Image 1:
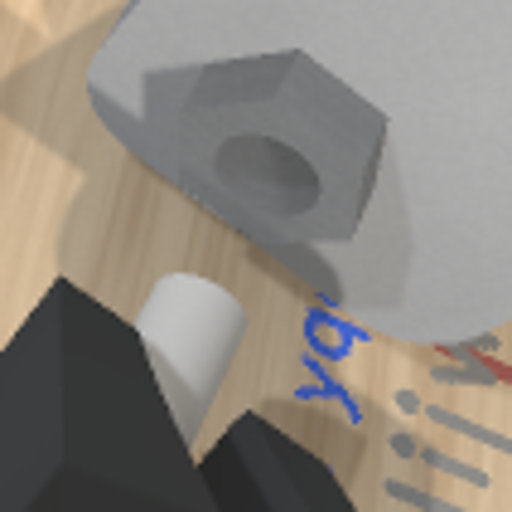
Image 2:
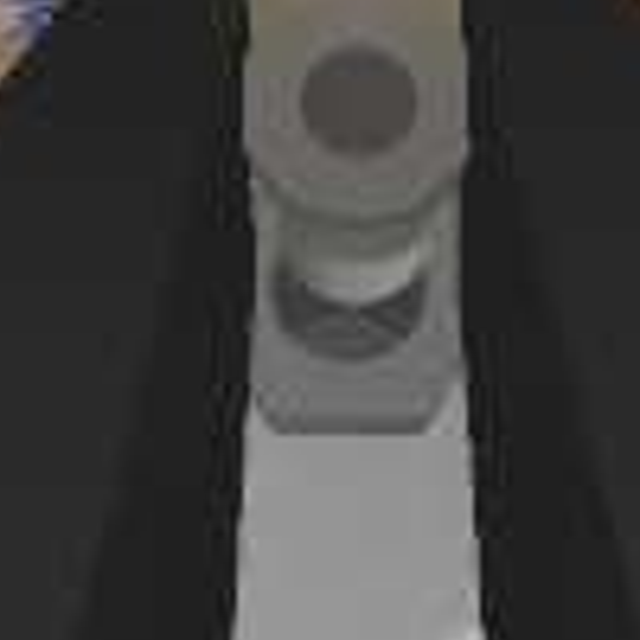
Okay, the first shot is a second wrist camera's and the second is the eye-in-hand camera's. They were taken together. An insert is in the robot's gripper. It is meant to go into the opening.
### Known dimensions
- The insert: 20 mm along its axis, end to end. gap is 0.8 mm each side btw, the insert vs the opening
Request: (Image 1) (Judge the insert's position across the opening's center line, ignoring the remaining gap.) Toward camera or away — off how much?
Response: 0.7 mm toward the camera.
